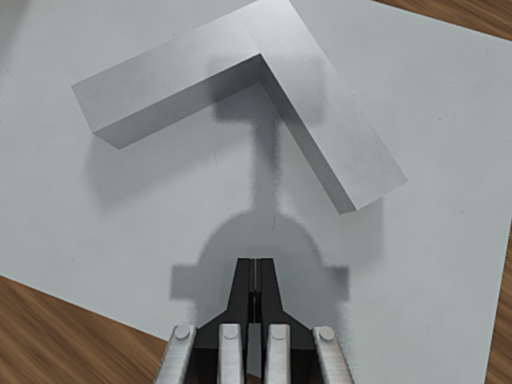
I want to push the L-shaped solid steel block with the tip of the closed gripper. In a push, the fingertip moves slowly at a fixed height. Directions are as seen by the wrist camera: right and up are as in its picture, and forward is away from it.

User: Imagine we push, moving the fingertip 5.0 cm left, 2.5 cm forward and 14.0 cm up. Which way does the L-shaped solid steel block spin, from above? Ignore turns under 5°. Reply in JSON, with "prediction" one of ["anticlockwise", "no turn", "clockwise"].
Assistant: {"prediction": "clockwise"}
